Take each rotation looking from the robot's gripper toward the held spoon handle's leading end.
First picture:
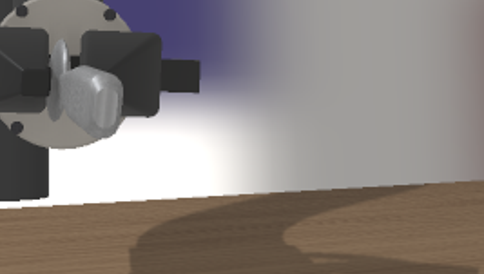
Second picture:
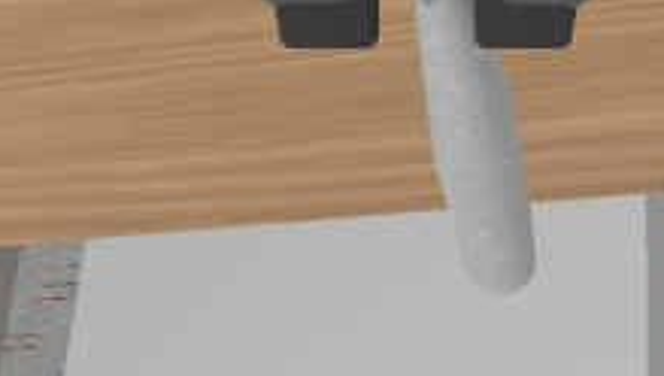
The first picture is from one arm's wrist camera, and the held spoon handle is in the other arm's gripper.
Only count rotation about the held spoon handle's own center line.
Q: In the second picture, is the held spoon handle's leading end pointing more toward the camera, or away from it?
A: away
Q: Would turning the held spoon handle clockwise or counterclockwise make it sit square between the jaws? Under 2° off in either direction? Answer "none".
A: clockwise
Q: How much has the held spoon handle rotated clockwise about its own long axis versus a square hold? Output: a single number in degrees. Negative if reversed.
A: -4.0
